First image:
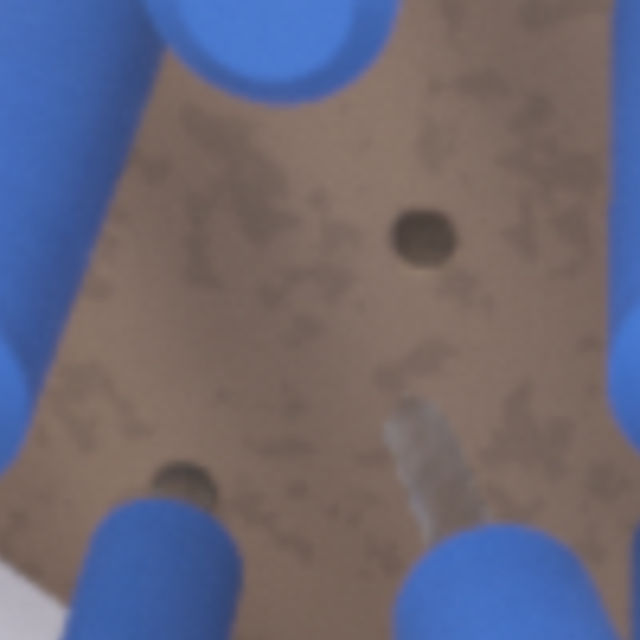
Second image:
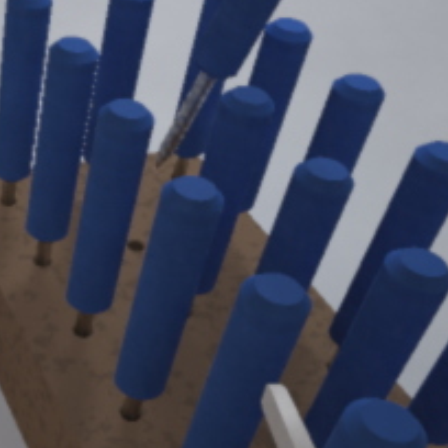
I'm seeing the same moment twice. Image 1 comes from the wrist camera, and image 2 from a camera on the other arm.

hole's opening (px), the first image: (424, 242)
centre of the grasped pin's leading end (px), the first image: (402, 393)
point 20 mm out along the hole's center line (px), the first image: (407, 364)
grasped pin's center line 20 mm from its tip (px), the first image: (454, 518)
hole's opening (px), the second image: (135, 245)
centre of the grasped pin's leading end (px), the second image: (156, 168)
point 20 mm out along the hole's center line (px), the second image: (149, 190)
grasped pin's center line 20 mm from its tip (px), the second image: (189, 109)
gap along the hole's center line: 27 mm
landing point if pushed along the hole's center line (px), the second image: (137, 243)
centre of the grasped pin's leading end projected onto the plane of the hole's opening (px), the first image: (426, 228)

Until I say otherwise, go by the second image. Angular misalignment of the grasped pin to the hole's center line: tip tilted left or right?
left

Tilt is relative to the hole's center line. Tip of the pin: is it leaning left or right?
Left.

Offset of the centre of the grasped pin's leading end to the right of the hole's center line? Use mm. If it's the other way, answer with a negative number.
0
